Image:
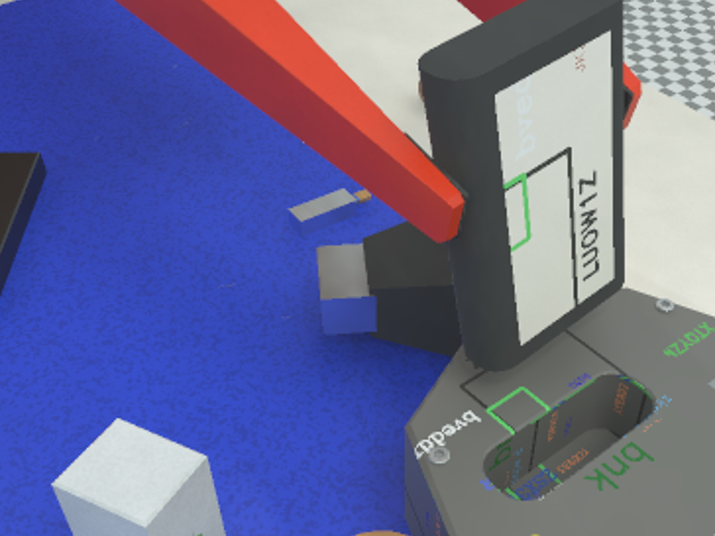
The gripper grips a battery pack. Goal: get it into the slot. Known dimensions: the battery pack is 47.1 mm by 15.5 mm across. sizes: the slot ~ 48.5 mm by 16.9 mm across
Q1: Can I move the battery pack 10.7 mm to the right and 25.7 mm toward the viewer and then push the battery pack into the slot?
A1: Not yet. Swing the battery pack's back end 10° to the right, pivoting on its bottom. Then make that move, and slide it straight in.

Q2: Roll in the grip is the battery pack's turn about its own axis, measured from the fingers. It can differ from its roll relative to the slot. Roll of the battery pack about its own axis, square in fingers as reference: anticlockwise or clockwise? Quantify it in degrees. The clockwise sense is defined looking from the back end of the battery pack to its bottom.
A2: 0°
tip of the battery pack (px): (546, 313)
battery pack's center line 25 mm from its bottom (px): (539, 229)
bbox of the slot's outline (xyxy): [483, 372, 653, 497]
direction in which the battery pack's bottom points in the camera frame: [0.11, 0.71, 0.69]
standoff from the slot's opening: 12.0 mm
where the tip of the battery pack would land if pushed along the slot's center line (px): (540, 348)
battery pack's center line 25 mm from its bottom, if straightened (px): (558, 231)
